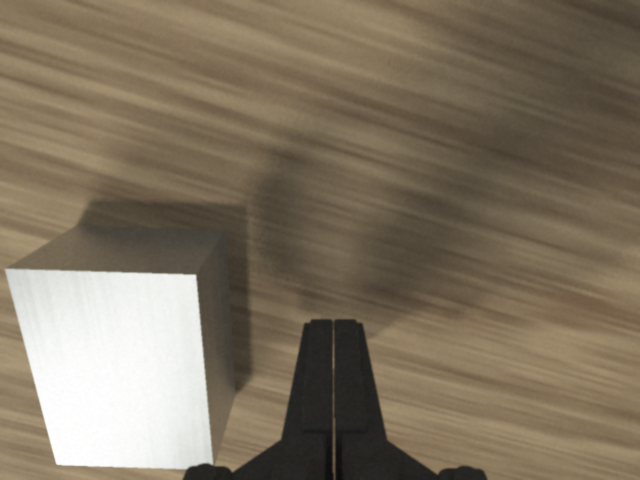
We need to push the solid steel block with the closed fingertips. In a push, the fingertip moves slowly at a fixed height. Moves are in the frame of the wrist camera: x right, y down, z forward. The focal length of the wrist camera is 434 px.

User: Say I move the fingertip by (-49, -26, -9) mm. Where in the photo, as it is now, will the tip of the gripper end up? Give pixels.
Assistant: (147, 267)

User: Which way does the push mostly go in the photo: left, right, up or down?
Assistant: left

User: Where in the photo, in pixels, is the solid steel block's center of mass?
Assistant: (143, 344)

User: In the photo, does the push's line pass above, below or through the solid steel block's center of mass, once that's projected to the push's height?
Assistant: Above it

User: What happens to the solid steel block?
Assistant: It slides, and turns counterclockwise by about 35° (seen from above).

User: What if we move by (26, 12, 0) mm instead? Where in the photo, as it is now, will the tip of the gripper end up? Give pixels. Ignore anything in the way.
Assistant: (423, 397)

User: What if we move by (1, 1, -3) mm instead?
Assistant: (336, 363)

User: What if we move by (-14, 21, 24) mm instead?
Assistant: (289, 398)

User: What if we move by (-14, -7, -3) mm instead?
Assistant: (284, 333)
